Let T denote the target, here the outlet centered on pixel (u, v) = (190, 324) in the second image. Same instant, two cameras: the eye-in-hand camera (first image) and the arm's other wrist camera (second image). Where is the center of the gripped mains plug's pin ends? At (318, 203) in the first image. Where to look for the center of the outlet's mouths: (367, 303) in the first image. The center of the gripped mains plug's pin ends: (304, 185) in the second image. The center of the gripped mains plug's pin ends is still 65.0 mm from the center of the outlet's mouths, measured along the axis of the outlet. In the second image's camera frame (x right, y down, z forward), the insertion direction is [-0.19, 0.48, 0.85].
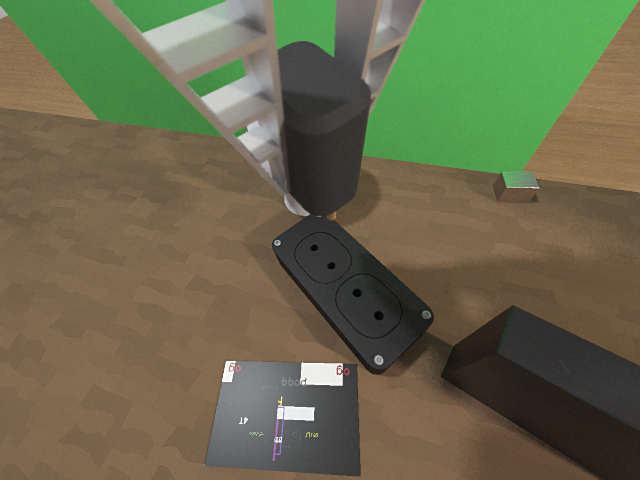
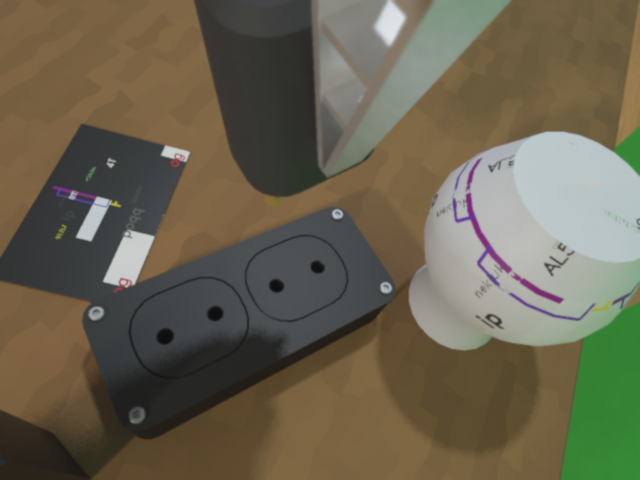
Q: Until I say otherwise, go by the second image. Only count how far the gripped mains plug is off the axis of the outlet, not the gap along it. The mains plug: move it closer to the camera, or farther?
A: Closer
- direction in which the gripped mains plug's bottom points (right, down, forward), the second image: [-0.02, 0.46, 0.89]
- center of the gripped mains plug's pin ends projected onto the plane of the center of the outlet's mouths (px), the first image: (329, 265)
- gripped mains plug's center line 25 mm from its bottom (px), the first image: (315, 170)
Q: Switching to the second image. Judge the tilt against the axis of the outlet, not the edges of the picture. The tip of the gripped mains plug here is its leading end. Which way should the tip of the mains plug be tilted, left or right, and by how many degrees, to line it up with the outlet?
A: Left, 10 degrees
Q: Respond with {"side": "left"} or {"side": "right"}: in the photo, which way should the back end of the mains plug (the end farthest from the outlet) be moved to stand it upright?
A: {"side": "right"}
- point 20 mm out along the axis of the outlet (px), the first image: (369, 291)
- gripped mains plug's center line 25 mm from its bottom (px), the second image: (302, 123)
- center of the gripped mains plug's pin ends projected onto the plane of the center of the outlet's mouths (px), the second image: (276, 282)
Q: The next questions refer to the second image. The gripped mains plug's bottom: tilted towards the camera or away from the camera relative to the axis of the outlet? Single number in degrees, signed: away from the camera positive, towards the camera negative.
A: 2
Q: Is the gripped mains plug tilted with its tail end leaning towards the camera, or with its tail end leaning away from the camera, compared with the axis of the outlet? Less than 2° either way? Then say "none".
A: towards
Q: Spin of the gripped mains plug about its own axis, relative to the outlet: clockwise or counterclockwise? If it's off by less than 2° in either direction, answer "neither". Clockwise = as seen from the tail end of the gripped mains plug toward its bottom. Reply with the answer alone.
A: neither
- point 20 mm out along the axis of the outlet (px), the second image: (188, 304)
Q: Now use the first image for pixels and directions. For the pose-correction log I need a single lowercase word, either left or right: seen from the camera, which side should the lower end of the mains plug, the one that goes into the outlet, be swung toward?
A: right
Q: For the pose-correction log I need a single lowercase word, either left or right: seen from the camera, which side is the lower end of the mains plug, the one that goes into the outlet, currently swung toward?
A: left
